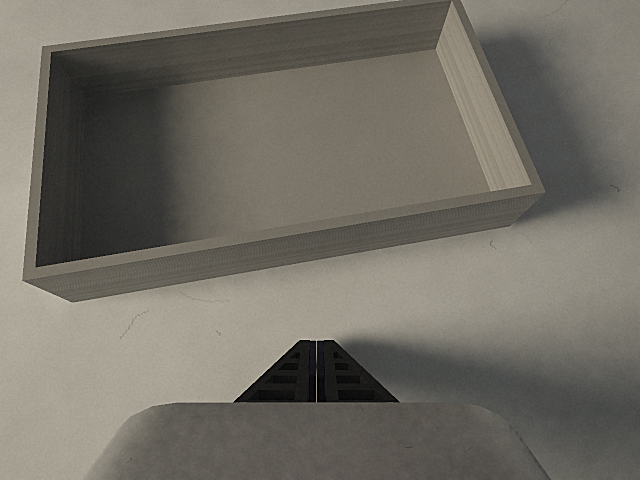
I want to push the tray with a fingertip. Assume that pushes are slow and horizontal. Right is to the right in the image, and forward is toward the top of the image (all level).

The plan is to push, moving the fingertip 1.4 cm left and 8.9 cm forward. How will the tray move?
It slides along with almost no turn.
